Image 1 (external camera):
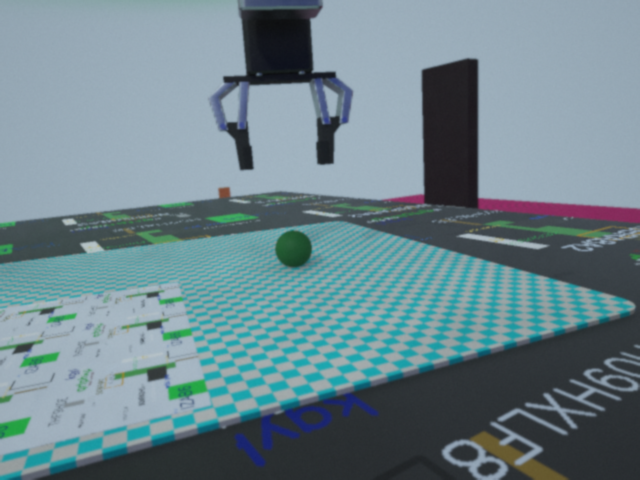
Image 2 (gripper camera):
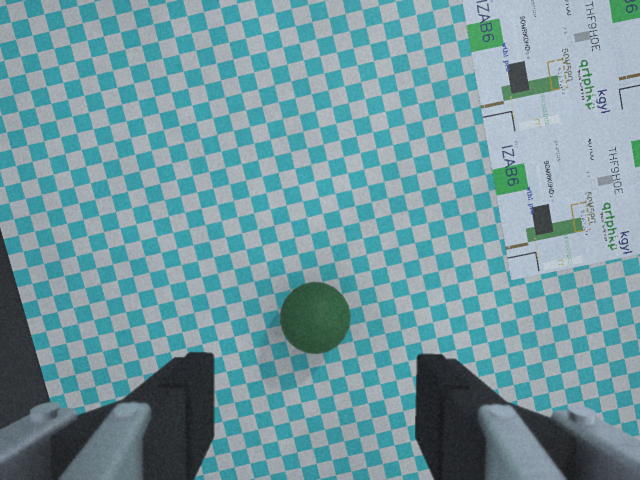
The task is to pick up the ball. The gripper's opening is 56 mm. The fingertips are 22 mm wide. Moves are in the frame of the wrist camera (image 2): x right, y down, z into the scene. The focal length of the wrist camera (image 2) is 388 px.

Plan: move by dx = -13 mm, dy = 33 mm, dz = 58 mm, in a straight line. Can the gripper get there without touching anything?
Yes.

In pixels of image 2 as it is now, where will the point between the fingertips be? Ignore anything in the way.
[286, 418]

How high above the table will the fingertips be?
32 mm

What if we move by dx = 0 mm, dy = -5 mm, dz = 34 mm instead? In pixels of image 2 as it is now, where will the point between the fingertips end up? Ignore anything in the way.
[316, 345]

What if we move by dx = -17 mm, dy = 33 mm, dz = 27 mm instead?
[266, 459]

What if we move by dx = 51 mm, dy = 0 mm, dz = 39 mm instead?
[449, 354]
